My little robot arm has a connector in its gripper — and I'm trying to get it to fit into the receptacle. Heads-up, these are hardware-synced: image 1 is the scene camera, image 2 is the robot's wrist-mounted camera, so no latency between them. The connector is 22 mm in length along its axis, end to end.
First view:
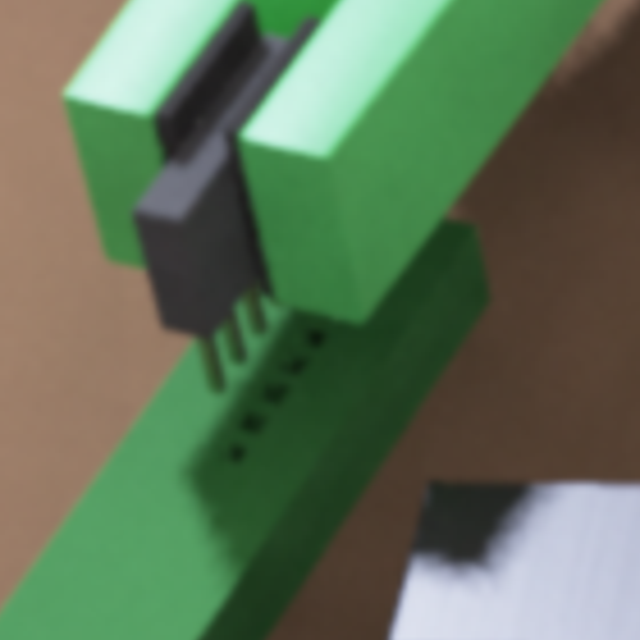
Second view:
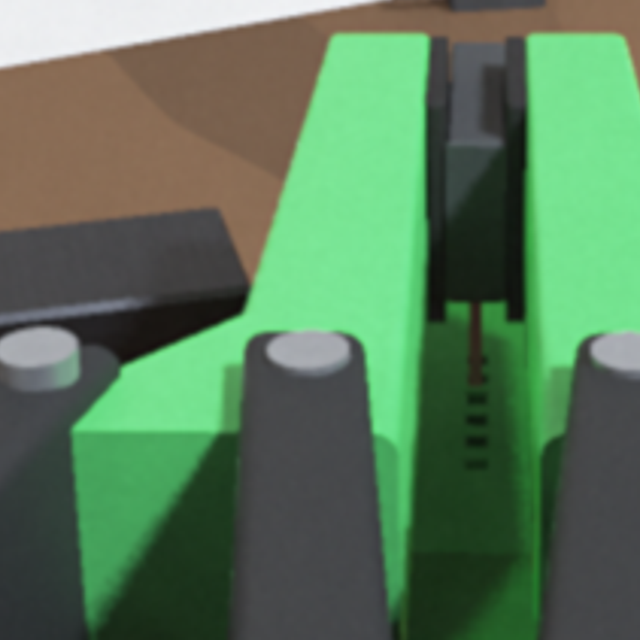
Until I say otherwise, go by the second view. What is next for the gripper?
It's lined up and straight, so guide it straight in.
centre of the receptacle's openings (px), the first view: [283, 378]
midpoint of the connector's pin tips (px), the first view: [269, 317]
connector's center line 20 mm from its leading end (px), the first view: [227, 140]
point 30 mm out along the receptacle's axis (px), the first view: [221, 116]
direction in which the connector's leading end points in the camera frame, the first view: [0.03, 0.73, 0.68]
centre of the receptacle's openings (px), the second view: [476, 408]
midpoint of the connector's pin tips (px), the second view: [475, 331]
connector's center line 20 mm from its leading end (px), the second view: [477, 109]
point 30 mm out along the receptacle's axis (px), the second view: [476, 78]
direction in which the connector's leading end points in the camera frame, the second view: [0.00, 0.92, 0.38]
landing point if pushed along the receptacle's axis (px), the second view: [475, 408]
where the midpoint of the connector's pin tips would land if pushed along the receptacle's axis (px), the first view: [284, 378]
